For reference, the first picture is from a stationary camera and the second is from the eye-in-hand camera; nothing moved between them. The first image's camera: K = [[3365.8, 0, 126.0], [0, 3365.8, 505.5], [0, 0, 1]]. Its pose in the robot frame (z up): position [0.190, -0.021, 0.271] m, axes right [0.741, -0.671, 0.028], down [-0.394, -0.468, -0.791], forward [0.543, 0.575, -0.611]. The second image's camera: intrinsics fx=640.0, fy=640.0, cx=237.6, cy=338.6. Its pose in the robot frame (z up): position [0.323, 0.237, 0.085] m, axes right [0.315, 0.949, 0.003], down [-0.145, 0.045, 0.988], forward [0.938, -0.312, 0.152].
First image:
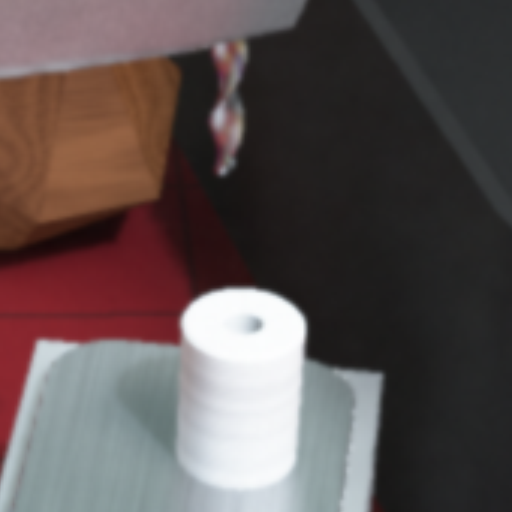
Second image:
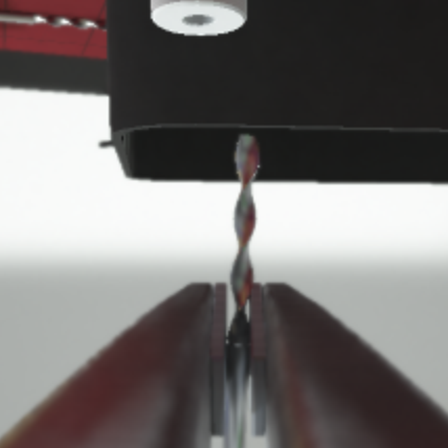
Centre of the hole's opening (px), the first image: [243, 322]
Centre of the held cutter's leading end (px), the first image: [224, 166]
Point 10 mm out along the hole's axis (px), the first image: [247, 248]
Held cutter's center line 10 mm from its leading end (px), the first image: [227, 92]
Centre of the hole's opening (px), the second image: [199, 20]
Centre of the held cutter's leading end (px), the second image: [248, 137]
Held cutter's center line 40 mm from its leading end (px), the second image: [236, 396]
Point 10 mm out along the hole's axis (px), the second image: [200, 92]
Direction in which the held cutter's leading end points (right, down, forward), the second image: [0.05, -0.99, -0.11]
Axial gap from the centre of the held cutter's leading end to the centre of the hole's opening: 17 mm
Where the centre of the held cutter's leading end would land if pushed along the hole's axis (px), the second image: [248, 21]
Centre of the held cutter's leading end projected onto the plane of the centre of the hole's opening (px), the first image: [218, 288]
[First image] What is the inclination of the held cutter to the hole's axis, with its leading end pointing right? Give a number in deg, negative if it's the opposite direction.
+1
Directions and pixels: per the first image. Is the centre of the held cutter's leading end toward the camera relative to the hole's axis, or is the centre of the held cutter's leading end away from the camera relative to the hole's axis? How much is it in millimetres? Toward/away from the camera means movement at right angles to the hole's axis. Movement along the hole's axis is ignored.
Away, 7 mm
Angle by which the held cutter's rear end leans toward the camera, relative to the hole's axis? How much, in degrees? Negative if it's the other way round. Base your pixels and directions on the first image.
+4
